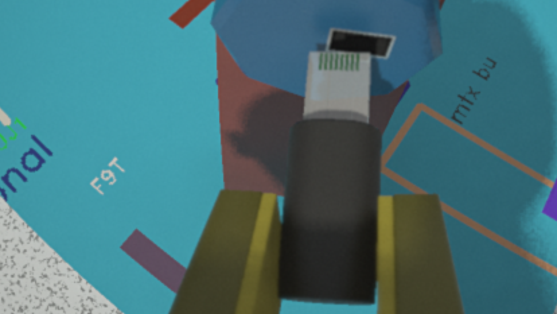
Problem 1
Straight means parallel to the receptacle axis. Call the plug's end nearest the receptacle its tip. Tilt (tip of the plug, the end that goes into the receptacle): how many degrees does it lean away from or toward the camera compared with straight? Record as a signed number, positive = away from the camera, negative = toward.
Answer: -8°

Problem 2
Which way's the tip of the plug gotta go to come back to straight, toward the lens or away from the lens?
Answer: Away

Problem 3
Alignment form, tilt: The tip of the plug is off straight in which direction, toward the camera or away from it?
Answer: The tip is off straight by 8° toward the camera.

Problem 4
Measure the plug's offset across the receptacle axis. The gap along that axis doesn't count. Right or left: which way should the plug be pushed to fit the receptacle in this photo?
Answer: It should be pushed to the right.

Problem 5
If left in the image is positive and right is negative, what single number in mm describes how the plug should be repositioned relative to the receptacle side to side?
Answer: -3.6 mm

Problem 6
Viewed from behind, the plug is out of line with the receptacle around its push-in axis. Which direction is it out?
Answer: Counterclockwise

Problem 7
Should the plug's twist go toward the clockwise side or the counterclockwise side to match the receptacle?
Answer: clockwise

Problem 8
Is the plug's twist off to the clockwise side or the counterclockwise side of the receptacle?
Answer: counterclockwise
